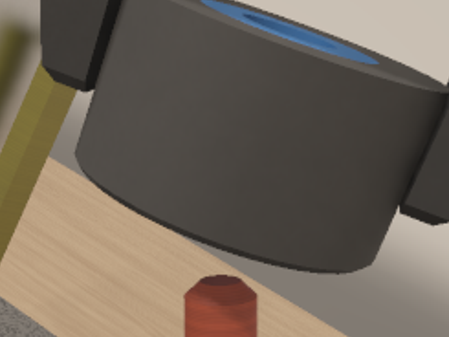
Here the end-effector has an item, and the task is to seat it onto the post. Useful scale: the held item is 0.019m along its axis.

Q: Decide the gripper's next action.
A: Tilt the item's rear end 21° left and 4° away from the camera, pivoting on its leading end. Shift the item 2 mm toward the camera. Then guide it straight on.
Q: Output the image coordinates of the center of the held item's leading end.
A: (222, 206)
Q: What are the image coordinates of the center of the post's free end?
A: (220, 280)
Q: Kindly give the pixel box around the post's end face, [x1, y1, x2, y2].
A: [199, 274, 240, 285]
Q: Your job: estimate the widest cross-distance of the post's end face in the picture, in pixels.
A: 42 px
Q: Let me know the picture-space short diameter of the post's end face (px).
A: 11 px
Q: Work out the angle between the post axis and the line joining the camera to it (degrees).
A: 75°
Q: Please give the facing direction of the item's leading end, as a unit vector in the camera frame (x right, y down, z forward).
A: [-0.31, 0.87, 0.38]
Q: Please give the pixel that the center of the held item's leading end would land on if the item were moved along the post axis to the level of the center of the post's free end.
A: (223, 275)
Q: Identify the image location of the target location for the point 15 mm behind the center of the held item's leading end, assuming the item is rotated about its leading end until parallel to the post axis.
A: (221, 62)
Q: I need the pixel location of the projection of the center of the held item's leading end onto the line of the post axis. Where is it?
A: (219, 209)
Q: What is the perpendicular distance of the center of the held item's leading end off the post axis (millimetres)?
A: 2 mm
